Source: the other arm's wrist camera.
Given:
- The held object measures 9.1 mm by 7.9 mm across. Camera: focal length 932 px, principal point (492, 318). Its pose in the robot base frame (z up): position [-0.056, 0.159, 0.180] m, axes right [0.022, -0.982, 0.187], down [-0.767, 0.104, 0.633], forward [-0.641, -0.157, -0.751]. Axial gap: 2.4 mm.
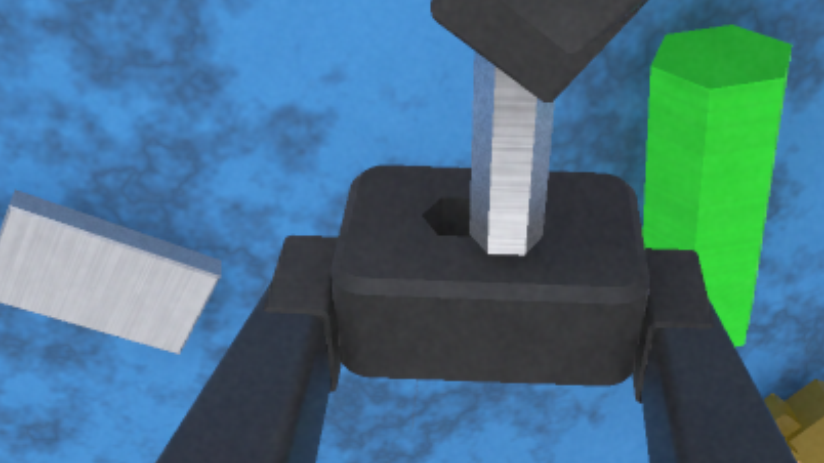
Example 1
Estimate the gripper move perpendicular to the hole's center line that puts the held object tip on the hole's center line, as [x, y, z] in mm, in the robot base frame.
[0.4, 4.6, -8.6]
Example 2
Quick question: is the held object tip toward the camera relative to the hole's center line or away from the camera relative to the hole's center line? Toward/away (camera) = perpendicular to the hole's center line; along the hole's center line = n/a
toward
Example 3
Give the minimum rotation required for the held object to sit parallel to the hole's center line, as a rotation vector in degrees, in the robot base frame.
[0, -1, 1]
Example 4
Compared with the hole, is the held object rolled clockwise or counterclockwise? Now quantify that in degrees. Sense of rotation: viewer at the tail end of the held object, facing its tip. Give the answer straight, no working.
counterclockwise, 1°
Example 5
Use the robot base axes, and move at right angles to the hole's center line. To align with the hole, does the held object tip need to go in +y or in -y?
+y
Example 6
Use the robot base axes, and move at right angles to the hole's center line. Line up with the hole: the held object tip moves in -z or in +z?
-z
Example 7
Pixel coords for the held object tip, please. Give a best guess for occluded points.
(505, 238)
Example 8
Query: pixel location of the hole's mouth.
(458, 216)
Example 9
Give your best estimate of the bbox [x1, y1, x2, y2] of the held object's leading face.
[476, 222, 535, 255]
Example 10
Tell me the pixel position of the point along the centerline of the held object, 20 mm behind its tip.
(514, 92)
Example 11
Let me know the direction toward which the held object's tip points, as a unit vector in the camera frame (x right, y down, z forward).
[-0.04, 0.75, 0.66]
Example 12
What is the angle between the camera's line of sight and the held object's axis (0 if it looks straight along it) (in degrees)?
54°
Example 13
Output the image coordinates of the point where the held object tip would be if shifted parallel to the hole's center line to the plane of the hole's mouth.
(505, 253)
